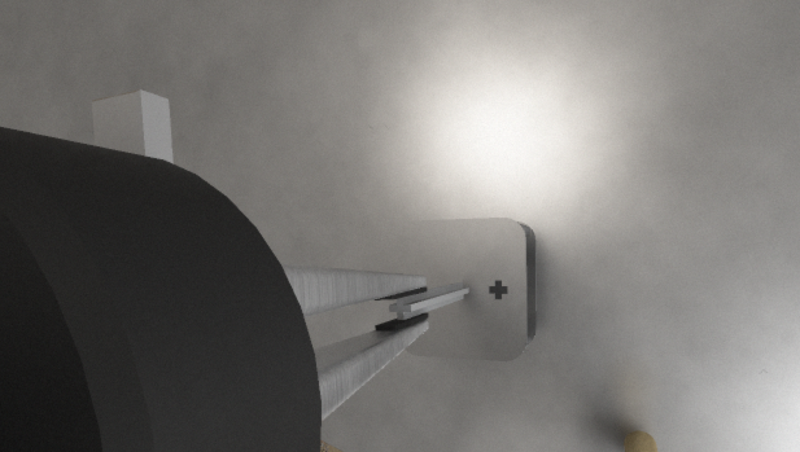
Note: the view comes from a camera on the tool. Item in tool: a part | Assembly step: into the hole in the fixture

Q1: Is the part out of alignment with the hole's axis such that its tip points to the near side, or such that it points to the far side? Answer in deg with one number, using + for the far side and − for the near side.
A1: +0.1
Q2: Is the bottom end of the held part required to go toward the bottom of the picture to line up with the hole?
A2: Yes
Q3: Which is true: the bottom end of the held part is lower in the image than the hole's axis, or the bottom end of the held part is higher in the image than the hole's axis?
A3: Higher
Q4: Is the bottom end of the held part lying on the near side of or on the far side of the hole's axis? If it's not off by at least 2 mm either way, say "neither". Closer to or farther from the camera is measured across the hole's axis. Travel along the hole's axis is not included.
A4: Far side
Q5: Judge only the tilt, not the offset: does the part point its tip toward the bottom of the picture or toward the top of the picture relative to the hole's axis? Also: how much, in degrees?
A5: Up, 0.1°
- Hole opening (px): (497, 289)
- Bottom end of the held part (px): (460, 290)
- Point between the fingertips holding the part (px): (419, 302)
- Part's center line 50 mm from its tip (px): (427, 300)
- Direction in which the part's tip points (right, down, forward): [0.32, -0.05, 0.95]
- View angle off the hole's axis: 13.3°
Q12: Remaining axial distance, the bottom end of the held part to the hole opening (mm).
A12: Can't tell exactly from nearly end-on: probably 0 to 26 mm. A side view would help.
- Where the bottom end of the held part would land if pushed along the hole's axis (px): (463, 289)
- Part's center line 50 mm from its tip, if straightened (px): (427, 300)
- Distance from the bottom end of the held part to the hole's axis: 19.4 mm
